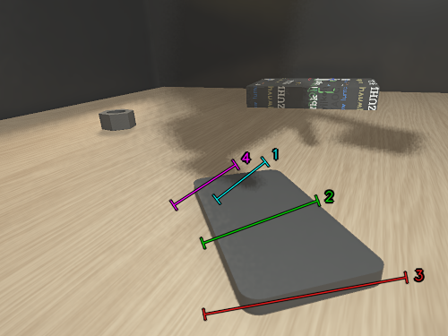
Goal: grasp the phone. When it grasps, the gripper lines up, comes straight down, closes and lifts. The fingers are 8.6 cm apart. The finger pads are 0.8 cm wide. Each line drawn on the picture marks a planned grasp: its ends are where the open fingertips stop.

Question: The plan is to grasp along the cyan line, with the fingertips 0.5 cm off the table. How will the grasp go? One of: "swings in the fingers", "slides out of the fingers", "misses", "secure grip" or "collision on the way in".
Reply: collision on the way in
